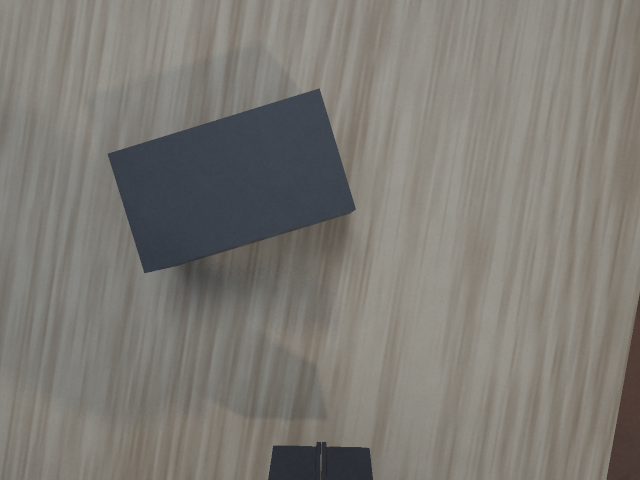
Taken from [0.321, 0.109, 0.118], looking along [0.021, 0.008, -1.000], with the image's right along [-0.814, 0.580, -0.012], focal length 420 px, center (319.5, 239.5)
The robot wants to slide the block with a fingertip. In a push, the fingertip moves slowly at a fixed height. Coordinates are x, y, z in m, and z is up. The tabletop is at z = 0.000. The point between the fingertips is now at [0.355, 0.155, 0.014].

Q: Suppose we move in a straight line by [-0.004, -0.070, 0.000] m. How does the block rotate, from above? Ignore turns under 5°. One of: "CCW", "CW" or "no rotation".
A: CW

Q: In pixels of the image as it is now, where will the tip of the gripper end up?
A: [169, 221]

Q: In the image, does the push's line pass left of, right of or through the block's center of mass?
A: Left of it
